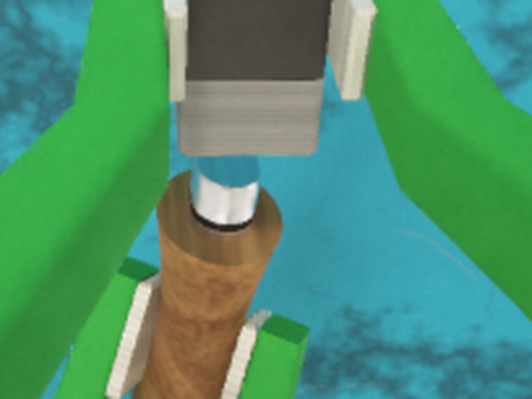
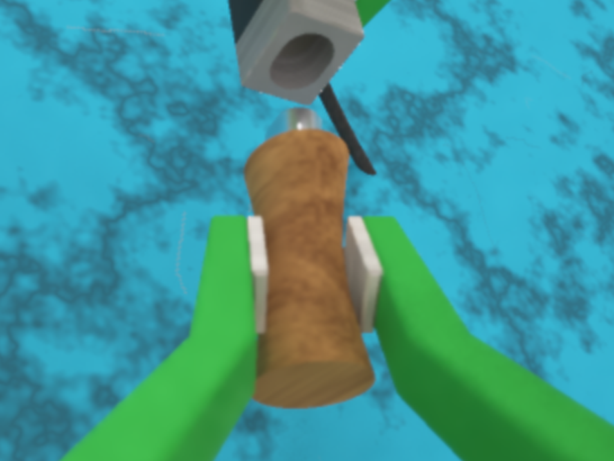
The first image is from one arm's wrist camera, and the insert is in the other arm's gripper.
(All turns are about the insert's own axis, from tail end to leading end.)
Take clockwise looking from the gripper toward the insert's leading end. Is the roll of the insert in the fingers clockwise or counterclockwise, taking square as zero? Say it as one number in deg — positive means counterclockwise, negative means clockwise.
-26
